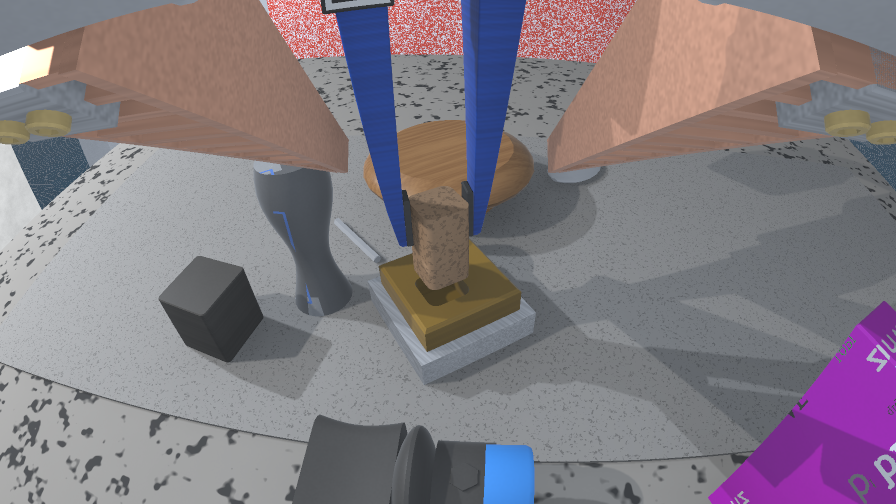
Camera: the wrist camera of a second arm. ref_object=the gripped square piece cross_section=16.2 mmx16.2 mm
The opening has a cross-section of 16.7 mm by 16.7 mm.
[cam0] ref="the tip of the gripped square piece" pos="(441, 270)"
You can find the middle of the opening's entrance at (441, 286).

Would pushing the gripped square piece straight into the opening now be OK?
Yes. It's lined up and straight, so push it straight in.
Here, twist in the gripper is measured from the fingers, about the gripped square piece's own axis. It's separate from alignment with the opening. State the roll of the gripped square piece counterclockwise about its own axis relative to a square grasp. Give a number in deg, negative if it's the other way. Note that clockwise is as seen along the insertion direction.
+16
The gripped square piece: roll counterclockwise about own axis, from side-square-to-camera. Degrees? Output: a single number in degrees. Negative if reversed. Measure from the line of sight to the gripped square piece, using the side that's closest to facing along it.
+26
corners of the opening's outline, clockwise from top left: (411, 281), (450, 265), (472, 291), (432, 308)
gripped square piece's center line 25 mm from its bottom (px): (438, 213)
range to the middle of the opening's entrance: 17.6 cm
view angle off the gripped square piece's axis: 48 degrees
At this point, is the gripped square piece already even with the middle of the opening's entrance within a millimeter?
no
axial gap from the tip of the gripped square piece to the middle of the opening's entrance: 7.7 mm
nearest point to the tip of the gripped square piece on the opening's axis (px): (440, 270)
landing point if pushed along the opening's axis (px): (442, 286)
